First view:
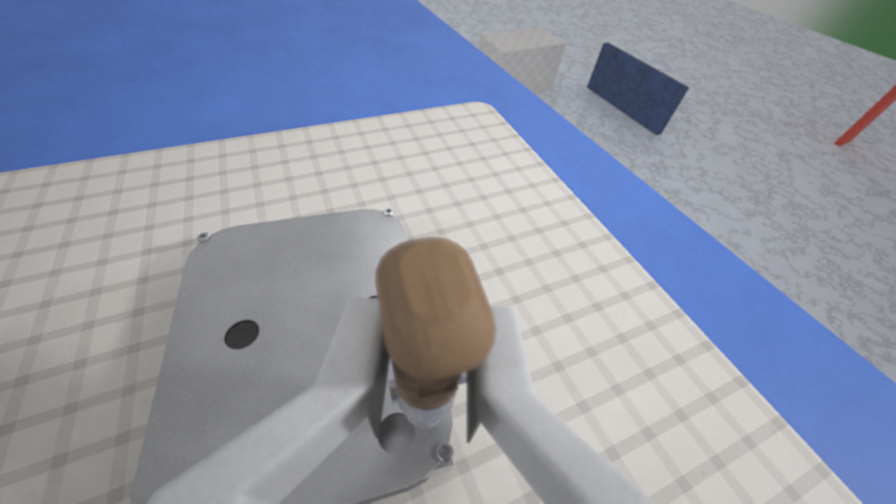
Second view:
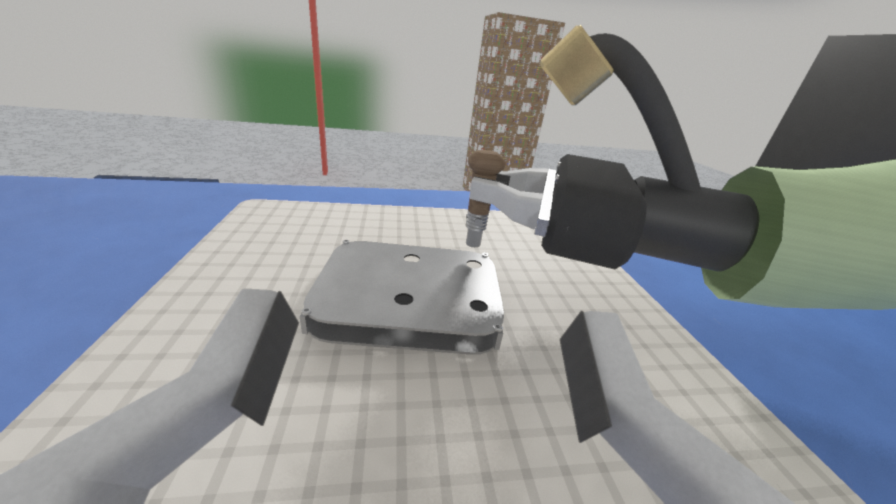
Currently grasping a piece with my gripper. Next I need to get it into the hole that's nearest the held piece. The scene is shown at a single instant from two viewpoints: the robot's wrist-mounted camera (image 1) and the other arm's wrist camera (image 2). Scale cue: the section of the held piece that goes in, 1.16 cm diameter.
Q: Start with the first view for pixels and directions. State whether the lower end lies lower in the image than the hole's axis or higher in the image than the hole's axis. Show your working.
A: Lower end at (424, 408), hole at (396, 432)
Gap along the axis ≈ 11.6 mm
Pushed straight in, it lands at (424, 418)
Its miss has a component of 14.7 px up in the image
Scale that way ≈ 3.36 px/mm
Offset = 14.7 / 3.36 = 4.4 mm
=> Higher
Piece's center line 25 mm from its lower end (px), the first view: (427, 379)
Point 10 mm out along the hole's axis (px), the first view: (394, 424)
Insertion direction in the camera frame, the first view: [-0.07, 0.63, 0.77]
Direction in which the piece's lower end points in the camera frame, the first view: [-0.07, 0.63, 0.77]
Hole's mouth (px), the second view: (474, 264)
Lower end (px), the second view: (473, 244)
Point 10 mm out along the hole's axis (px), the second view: (476, 252)
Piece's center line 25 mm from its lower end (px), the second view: (478, 213)
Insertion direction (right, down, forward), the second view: [-0.11, 0.86, 0.50]
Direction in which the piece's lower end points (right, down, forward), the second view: [-0.11, 0.86, 0.49]
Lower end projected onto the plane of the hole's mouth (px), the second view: (471, 257)

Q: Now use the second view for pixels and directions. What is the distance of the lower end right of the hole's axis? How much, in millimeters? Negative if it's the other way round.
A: -3.2
